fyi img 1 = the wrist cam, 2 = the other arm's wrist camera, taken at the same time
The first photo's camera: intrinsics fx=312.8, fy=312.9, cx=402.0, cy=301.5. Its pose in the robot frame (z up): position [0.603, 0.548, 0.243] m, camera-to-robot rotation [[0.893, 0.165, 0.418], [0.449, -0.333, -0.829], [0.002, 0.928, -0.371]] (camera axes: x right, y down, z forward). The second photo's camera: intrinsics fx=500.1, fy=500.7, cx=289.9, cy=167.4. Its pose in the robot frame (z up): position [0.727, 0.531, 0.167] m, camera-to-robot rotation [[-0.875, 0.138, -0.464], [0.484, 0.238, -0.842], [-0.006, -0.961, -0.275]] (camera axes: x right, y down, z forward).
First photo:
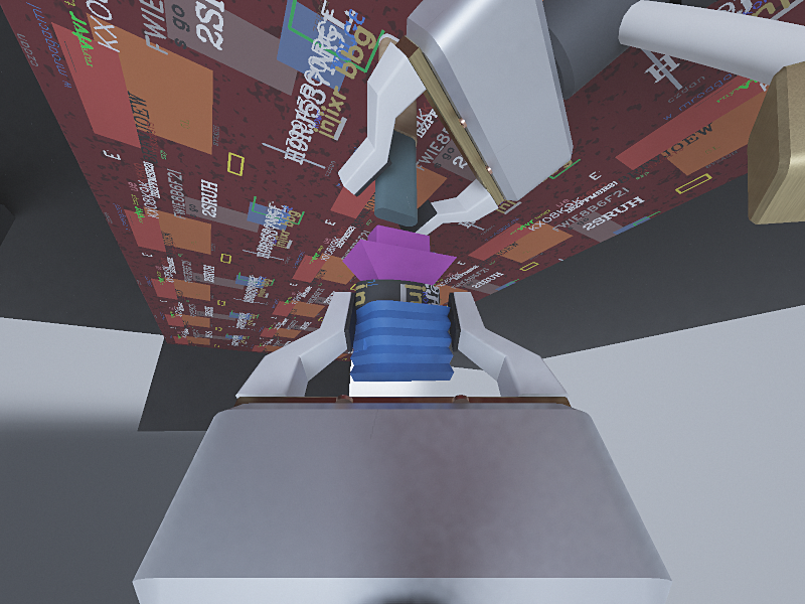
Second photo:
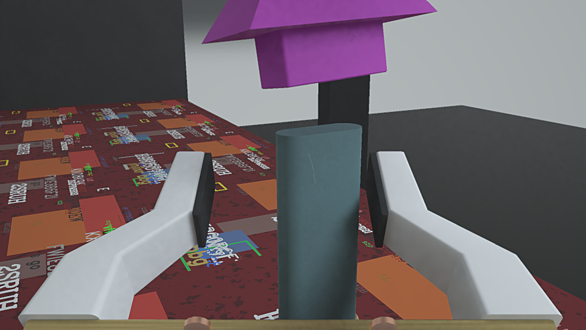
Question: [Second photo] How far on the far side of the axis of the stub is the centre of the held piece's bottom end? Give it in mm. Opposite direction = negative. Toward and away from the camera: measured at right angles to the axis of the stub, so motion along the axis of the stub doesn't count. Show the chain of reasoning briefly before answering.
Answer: The second photo: leading end at (324, 80), stub at (319, 129)
The first photo: leading end at (398, 235), stub at (396, 217)
Let g be the gap along the axis, d the offset away from the second photo's camera, and s the offset to the right in the second photo
s ≈ 1.1 mm
In the second photo it looks 11.7 mm out along the axis: 0.98 g + 0.2 d = 11.7
In the first photo it looks 1.3 mm across the axis (right is positive): -0.85 d - 0.53 s = 1.3
Solving: g = 12.4 mm, d = -2.2 mm
Answer: -2.2
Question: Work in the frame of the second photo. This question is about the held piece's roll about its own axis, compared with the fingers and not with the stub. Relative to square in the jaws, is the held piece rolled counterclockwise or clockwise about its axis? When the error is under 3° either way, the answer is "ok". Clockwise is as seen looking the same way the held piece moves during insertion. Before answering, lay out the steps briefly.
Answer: Across its leading end, its midline runs from (273, 88) to (371, 73)
Square in the fingers, that would run from (291, 87) to (352, 74)
So it's rolled about 26° clockwise
Answer: Clockwise
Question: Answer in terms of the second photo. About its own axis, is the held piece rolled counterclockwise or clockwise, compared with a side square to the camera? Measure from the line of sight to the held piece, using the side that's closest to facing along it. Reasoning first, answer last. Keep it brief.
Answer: Across its leading end, its midline runs from (273, 88) to (371, 73)
Square to the camera, that would run from (266, 88) to (384, 72)
So it's rolled about 33° counterclockwise
Answer: Counterclockwise
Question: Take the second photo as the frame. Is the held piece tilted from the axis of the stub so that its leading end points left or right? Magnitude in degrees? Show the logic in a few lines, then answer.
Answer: Leading end at (324, 80)
10 mm back along its center line: (319, 37)
If it were straight, that would be at (325, 37)
The difference has a component of 5.6 px left
At about 4.25 px/mm, that's 5.6 / 4.25 = 1.3 mm
Its back end leans asin(1.3 / 10) = 7° that way, so its leading end points right
Answer: 7° right
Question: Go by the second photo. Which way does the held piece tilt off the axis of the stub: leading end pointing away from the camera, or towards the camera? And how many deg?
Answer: 4° towards
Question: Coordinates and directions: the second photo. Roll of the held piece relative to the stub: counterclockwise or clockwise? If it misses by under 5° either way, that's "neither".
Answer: neither
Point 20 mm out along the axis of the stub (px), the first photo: (396, 251)
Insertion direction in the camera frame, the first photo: [0.00, -0.93, 0.37]
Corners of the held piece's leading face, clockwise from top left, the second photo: (260, 89), (355, 74), (388, 71), (287, 88)
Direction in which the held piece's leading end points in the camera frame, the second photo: [0.13, 0.97, 0.20]
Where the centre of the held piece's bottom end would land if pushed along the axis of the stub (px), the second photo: (324, 131)
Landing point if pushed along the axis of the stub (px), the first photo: (398, 215)
